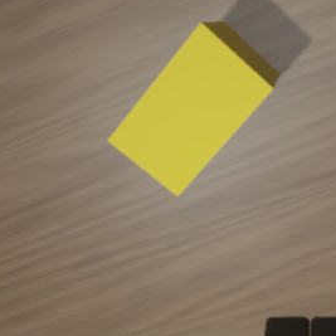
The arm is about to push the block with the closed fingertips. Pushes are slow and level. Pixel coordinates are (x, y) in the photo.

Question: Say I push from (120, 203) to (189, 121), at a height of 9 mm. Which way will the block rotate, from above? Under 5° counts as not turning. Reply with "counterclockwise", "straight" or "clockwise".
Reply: straight
